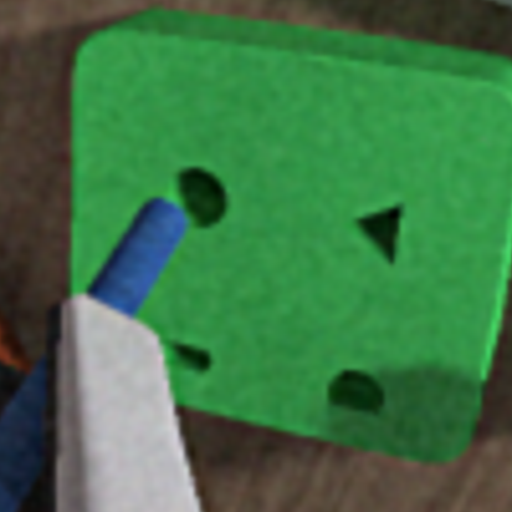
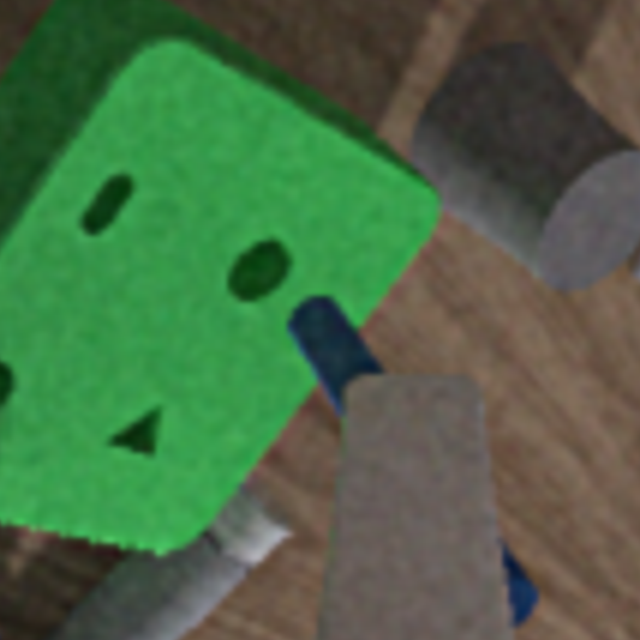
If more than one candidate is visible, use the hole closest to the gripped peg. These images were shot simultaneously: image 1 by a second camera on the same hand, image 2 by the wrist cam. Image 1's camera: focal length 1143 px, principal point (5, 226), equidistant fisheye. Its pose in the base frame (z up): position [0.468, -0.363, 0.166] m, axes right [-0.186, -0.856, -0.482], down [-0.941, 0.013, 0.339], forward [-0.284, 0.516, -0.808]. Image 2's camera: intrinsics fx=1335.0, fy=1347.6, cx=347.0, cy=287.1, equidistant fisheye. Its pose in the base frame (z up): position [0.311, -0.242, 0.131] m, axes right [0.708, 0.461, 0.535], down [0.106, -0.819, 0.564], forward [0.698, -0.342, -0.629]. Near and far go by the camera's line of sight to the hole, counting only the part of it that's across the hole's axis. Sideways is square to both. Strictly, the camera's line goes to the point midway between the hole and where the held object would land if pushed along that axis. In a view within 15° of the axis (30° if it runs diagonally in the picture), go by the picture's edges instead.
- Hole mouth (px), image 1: (197, 198)
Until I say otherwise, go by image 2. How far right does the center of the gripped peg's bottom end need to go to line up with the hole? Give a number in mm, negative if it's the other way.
-1
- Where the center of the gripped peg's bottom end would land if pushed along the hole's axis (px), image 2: (267, 267)
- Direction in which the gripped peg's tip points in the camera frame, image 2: [-0.35, -0.48, 0.81]
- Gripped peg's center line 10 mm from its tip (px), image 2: (343, 364)
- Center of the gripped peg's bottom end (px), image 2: (315, 320)
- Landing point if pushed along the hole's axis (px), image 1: (192, 192)
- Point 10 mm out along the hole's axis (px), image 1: (172, 221)
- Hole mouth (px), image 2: (260, 270)
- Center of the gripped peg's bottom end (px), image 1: (163, 219)
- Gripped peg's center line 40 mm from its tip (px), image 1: (36, 420)
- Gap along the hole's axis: 11 mm
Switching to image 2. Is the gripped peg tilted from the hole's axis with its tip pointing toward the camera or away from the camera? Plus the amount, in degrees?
Away, 15°
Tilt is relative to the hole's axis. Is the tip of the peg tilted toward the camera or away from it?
away
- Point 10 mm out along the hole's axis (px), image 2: (301, 317)
